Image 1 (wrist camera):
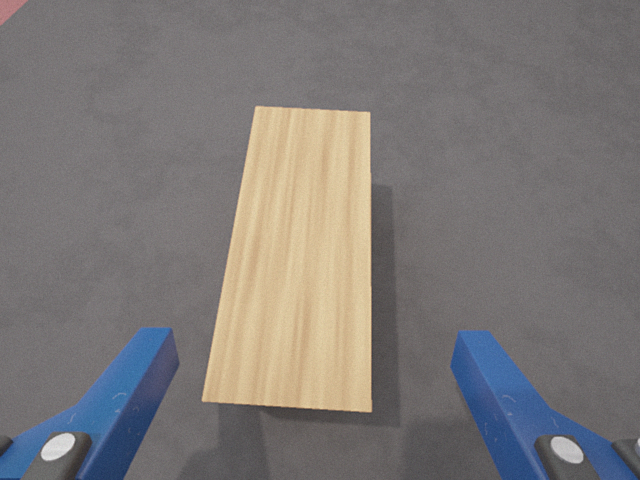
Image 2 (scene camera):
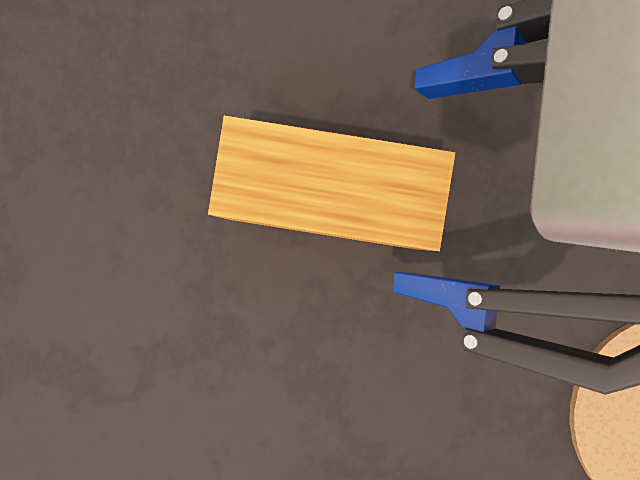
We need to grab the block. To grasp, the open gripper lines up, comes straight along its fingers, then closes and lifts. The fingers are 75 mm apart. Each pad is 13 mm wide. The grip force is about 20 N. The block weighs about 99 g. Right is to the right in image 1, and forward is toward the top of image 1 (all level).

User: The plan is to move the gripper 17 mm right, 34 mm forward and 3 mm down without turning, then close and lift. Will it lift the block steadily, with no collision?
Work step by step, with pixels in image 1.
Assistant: Open fingertips: (253, 239) and (486, 241)
Their height above the table: 34 mm
Way in: a finger hits the block at (222, 289).
Answer: No.
